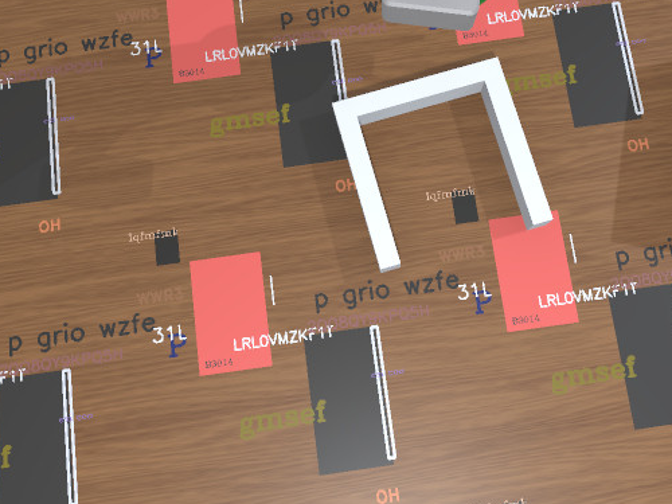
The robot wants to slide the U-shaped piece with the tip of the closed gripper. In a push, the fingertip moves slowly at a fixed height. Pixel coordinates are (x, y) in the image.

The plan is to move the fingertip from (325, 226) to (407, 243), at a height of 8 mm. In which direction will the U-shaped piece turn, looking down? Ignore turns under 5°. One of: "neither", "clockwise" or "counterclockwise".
counterclockwise
